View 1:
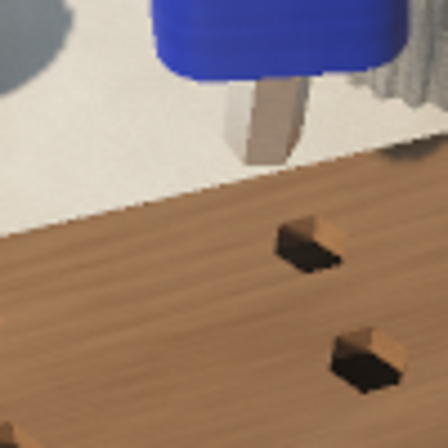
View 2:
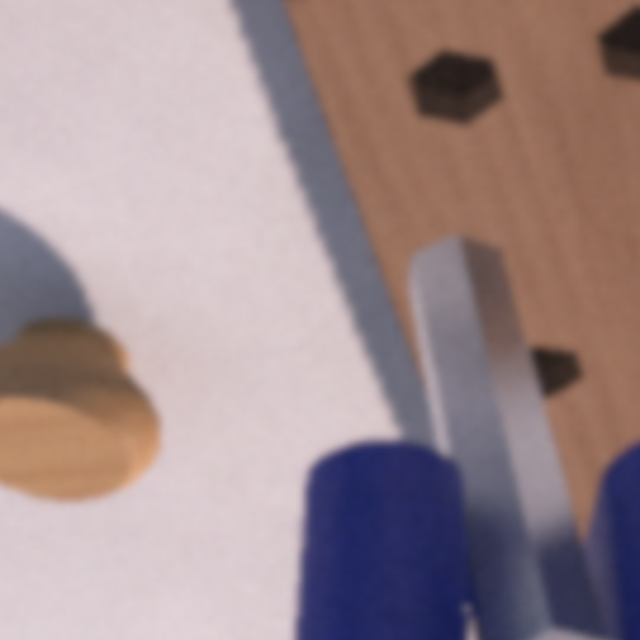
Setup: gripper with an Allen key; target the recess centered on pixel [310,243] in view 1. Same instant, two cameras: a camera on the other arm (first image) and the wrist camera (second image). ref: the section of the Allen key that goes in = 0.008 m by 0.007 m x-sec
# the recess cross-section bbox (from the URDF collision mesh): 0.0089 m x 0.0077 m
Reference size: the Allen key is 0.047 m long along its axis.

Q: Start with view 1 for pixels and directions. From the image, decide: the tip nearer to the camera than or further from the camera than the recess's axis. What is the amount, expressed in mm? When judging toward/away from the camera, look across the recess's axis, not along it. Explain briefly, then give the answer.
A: View 1: tip at [261, 141], recess at [310, 243]
View 2: tip at [454, 266], recess at [454, 88]
Let g be the gap along the axis, d the offset away from view 1's camera, and s the offset to the right in view 1
s ≈ -6.2 mm
In view 1 it looks 9.8 mm out along the axis: 0.66 g + 0.75 d + 0.02 s = 9.8
In view 2 it looks -0.4 mm across the axis (right is positive): -0.98 d + 0.22 s = -0.4
Solving: g = 16.2 mm, d = -1.0 mm
Final answer: Nearer, 1.0 mm

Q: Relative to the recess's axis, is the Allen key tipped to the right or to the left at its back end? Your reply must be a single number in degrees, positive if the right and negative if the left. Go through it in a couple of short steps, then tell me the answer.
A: Tip at [261, 141]
10 mm back along its center line: [270, 77]
If it were straight, that would be at [265, 67]
The difference has a component of 5.9 px to the right
At about 10.41 px/mm, that's 5.9 / 10.41 = 0.6 mm
Its back end leans asin(0.6 / 10) = 3° that way, so its tip points to the left
Final answer: 3

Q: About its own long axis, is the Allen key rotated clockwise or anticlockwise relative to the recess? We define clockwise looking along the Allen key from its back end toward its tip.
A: Clockwise

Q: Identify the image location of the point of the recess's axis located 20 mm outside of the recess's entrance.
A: [325, 113]

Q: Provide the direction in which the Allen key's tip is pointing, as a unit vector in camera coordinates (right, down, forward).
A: [-0.04, 0.59, 0.81]

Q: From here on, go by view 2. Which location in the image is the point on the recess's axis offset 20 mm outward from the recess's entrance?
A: [458, 240]

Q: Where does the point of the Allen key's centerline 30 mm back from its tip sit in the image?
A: [519, 551]

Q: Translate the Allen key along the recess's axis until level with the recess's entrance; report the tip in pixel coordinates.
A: [451, 142]

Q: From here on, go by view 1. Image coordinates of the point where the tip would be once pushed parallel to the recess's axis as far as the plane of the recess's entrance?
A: [254, 245]

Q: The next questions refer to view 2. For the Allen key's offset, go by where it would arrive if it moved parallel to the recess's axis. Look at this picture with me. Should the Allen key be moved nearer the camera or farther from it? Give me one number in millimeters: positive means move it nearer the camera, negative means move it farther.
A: +6.3 mm
